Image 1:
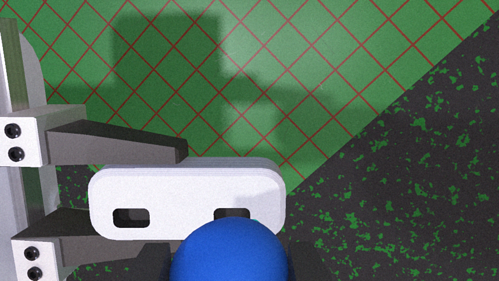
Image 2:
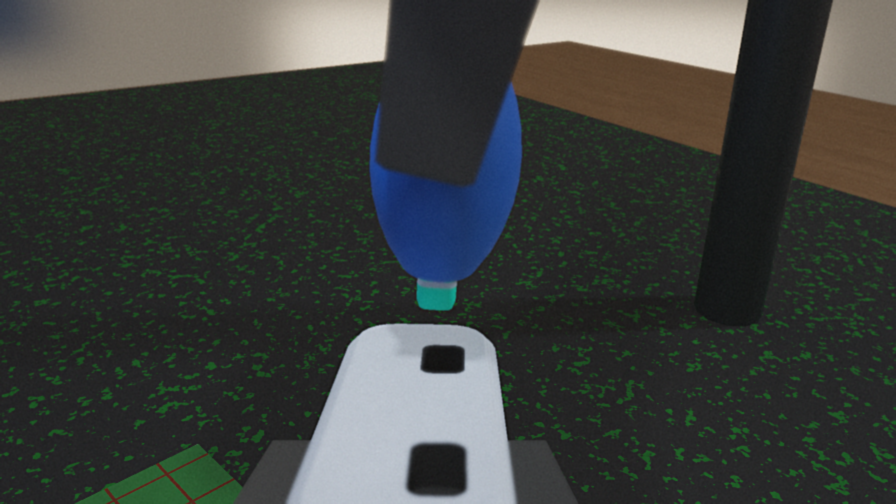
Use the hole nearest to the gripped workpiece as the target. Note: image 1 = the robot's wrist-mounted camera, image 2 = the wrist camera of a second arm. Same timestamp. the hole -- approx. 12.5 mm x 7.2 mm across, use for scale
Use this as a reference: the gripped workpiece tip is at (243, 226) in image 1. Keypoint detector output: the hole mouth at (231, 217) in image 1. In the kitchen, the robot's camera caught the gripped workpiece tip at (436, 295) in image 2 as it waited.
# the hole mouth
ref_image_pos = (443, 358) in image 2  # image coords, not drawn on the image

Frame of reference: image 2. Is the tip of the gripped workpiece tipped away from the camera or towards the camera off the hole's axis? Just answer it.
Away

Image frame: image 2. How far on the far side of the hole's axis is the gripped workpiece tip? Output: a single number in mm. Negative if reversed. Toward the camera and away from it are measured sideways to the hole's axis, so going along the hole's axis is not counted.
4.0

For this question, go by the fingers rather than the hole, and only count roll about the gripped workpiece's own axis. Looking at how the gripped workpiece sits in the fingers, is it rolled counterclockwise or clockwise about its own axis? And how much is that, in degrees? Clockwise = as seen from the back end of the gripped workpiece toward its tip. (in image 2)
0°

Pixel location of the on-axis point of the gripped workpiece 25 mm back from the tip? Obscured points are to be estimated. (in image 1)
(228, 272)

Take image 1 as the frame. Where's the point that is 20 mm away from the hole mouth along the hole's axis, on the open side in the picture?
(230, 245)

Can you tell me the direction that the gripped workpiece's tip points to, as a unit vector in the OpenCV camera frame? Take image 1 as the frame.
[0.14, -0.28, 0.95]

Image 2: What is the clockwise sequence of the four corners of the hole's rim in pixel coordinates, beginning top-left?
(422, 344), (464, 345), (465, 374), (419, 373)

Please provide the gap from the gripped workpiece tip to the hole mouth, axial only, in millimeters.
9.5 mm

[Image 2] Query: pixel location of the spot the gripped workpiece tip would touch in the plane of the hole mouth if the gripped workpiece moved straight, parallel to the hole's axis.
(435, 349)

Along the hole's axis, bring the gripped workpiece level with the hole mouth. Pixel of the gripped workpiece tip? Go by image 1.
(243, 214)
